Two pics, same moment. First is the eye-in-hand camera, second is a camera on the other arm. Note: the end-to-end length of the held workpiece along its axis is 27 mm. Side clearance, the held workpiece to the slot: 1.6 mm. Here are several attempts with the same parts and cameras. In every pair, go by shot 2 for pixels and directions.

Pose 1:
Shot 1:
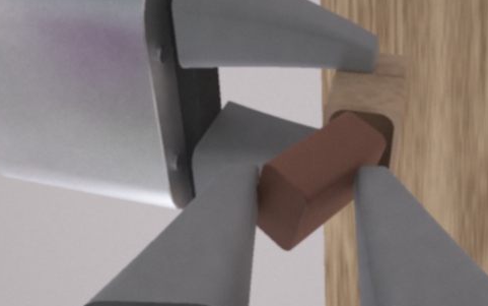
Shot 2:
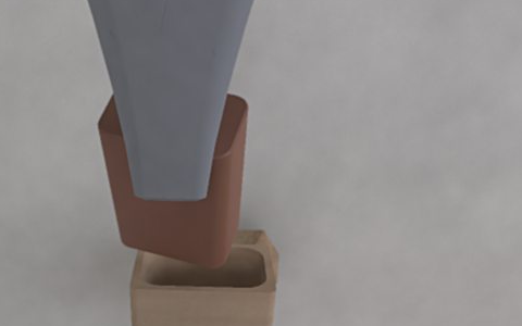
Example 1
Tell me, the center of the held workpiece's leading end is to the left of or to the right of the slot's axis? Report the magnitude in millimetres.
Left, 4.3 mm
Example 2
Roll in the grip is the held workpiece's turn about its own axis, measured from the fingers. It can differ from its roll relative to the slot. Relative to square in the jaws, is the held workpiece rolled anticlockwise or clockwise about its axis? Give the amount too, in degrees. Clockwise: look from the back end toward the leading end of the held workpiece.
Clockwise, 17 deg
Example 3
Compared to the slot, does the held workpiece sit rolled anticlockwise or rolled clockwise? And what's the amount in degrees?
Clockwise, 16 deg

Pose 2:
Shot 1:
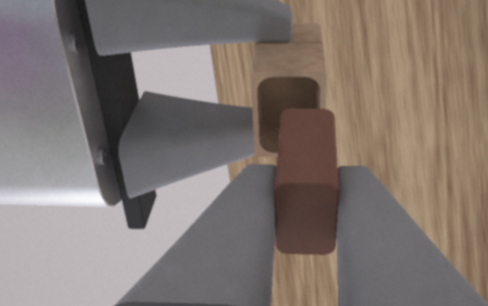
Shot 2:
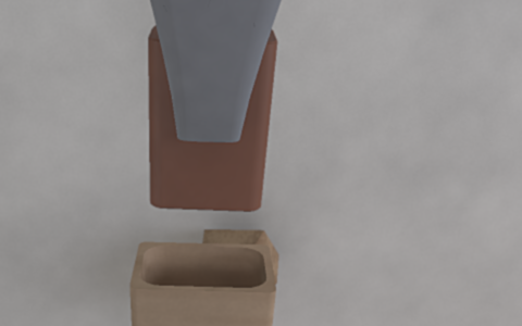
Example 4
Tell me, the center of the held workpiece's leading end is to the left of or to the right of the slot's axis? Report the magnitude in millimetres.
0.0 mm
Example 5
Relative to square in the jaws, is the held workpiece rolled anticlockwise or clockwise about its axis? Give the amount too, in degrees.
0 deg
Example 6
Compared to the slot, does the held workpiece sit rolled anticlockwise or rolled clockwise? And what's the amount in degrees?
0 deg

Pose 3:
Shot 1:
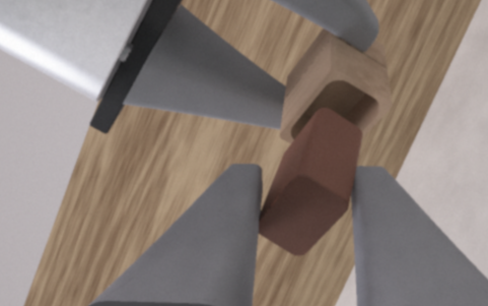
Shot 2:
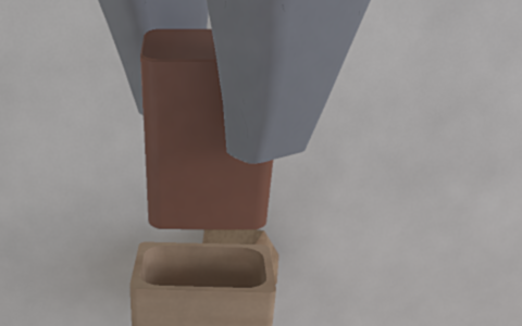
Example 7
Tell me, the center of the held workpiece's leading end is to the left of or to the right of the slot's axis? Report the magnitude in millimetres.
Right, 0.3 mm
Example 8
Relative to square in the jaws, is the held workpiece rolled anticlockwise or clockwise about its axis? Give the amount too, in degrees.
Clockwise, 32 deg
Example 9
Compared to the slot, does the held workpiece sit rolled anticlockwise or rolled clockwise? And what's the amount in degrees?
Anticlockwise, 2 deg

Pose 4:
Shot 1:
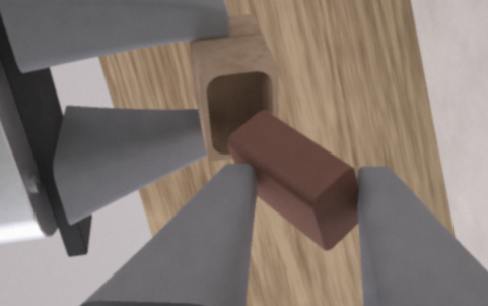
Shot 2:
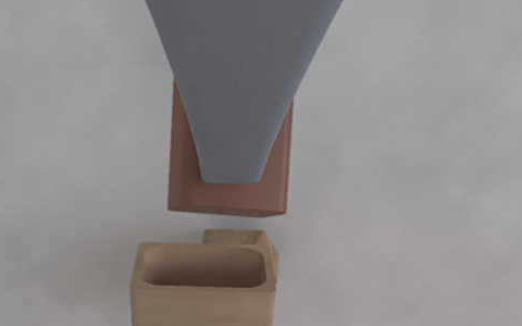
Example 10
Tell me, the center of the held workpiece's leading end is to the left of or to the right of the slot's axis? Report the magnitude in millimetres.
Right, 3.6 mm
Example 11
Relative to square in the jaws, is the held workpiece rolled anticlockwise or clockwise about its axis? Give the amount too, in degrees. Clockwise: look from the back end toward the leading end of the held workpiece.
Anticlockwise, 16 deg
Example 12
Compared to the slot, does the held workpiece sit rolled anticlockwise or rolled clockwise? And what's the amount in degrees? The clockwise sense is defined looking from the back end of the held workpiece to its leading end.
Anticlockwise, 17 deg

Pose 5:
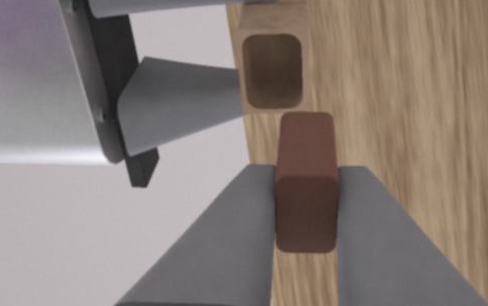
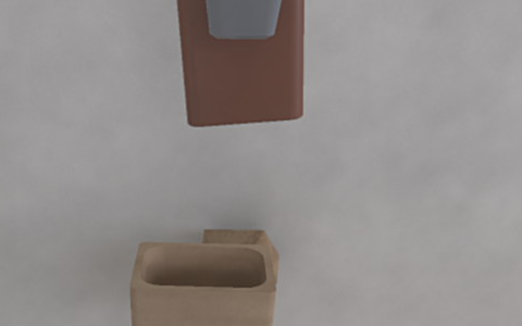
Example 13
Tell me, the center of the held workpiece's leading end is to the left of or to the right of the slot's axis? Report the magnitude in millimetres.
Right, 6.1 mm
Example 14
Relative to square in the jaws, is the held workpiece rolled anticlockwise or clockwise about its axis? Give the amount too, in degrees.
0 deg
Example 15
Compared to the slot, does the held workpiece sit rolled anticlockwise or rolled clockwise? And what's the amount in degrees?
Clockwise, 2 deg

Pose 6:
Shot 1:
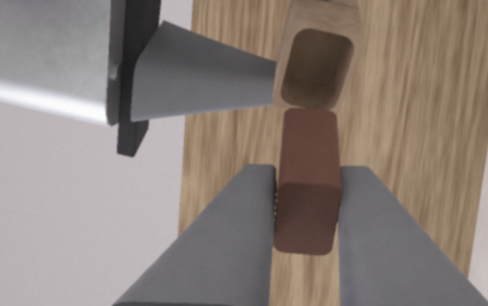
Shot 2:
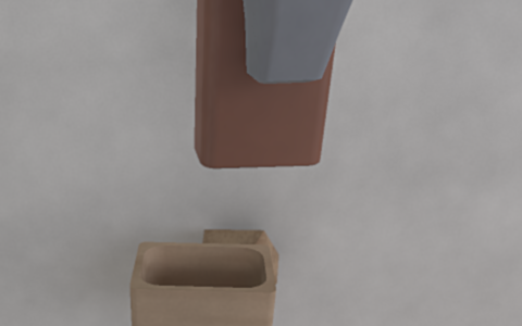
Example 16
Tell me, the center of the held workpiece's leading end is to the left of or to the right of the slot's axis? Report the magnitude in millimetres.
Right, 8.0 mm
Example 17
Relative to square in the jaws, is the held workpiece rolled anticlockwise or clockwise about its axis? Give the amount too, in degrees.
Clockwise, 5 deg
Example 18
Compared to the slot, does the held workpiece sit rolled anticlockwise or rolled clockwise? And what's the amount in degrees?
Anticlockwise, 9 deg
